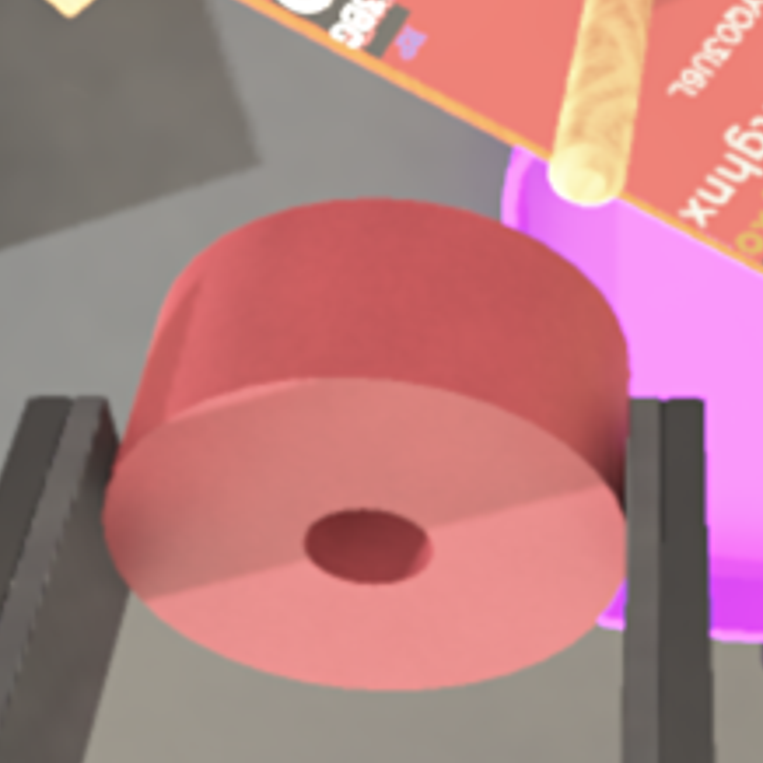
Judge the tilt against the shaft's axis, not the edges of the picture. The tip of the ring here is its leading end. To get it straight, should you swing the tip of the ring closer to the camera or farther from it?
farther

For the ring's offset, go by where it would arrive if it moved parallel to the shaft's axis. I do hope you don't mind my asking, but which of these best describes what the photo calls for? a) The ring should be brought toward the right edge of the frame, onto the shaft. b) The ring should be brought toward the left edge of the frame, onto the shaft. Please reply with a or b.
a

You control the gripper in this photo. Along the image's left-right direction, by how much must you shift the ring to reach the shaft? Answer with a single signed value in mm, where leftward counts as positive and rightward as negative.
-11.6 mm

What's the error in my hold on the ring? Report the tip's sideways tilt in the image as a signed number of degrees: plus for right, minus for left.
-6°
